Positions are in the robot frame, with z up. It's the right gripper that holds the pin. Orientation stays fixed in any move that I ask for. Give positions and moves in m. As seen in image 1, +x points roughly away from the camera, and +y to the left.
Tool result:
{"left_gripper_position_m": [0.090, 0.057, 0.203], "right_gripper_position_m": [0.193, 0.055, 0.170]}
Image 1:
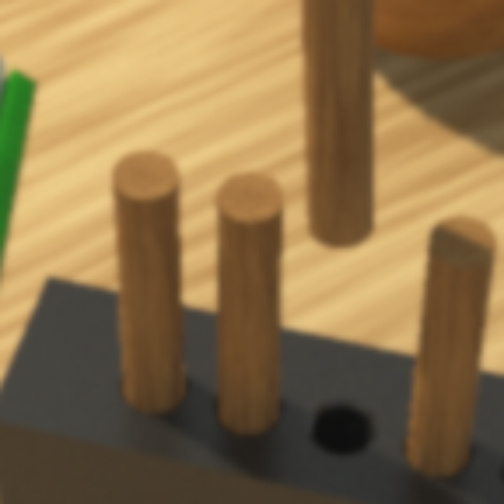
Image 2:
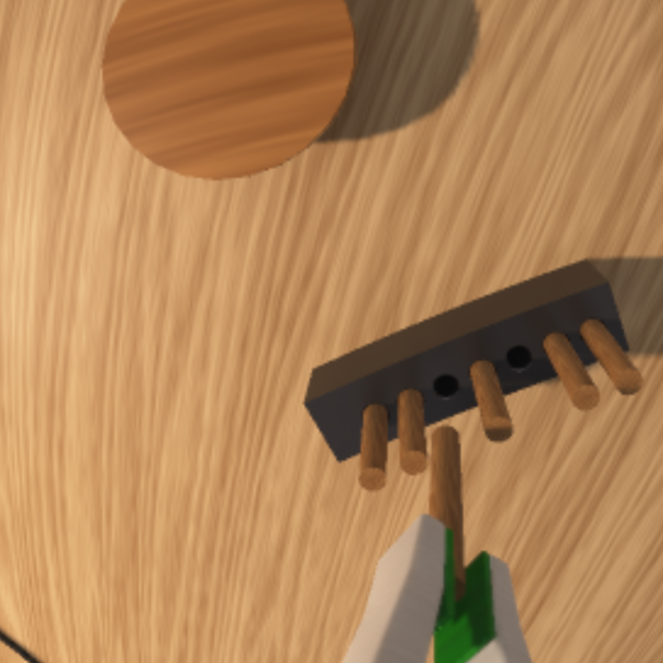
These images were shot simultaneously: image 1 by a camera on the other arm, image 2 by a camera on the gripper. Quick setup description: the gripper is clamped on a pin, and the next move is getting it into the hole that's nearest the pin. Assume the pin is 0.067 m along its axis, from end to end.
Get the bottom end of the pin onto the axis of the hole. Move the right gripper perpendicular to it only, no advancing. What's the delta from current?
[-0.002, -0.002, 0.000]
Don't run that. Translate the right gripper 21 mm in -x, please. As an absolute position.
[0.172, 0.055, 0.170]
